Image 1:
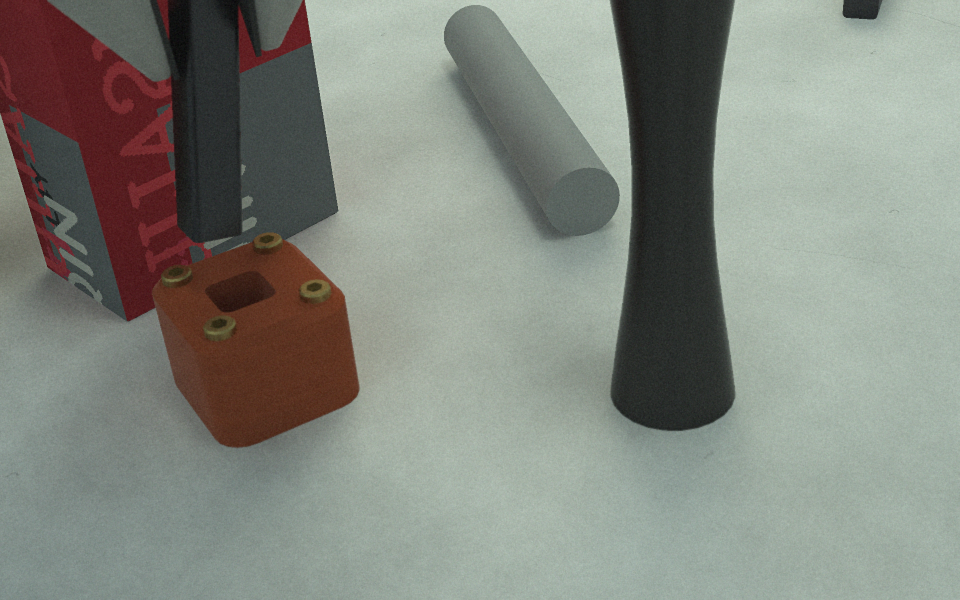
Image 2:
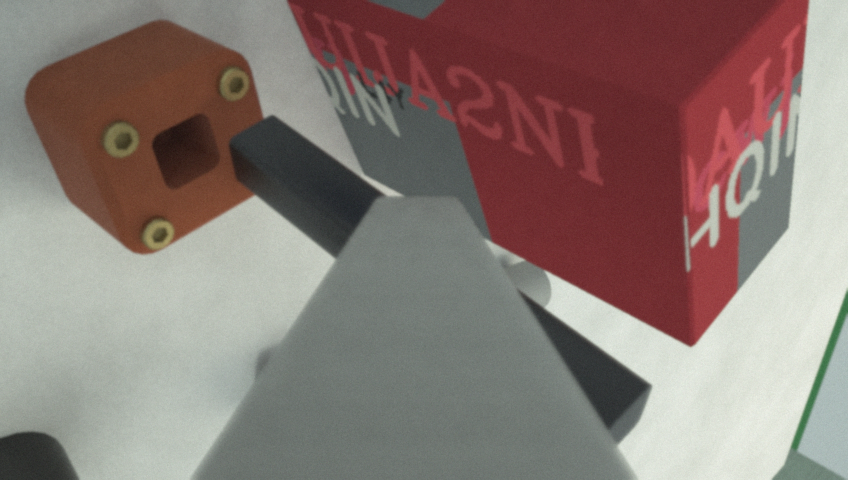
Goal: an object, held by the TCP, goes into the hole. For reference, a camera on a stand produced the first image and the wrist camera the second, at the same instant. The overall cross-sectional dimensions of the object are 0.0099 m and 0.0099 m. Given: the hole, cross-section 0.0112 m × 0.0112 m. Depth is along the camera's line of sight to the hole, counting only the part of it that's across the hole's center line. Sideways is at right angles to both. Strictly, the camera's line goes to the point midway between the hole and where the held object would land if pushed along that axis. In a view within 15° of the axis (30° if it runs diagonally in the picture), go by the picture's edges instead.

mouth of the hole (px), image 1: (240, 291)
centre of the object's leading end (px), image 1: (209, 228)
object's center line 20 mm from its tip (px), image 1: (206, 128)
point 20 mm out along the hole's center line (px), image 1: (220, 199)
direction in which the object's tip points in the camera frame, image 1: [-0.07, 0.88, 0.47]
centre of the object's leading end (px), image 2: (256, 148)
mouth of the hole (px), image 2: (187, 151)
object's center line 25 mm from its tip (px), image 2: (356, 224)
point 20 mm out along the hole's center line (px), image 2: (254, 193)
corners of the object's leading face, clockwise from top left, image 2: (227, 139), (275, 112), (282, 156), (237, 184)
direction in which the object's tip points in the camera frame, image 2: [-0.71, -0.52, 0.47]
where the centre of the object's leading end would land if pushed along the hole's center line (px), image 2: (220, 128)
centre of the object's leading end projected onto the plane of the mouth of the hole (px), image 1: (220, 276)
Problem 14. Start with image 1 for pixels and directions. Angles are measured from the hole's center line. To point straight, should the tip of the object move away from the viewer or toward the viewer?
away
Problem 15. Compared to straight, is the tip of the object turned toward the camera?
Yes
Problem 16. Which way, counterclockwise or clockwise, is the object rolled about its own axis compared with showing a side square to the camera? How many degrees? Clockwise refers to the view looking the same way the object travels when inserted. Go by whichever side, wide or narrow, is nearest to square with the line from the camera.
22° counterclockwise
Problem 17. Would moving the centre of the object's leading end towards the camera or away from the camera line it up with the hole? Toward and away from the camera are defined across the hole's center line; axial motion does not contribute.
towards
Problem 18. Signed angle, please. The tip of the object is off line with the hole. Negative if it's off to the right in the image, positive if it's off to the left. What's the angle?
10°
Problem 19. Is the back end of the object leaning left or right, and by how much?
Right, 10°
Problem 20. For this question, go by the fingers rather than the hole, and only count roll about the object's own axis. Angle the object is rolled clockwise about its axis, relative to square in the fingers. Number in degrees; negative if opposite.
-16
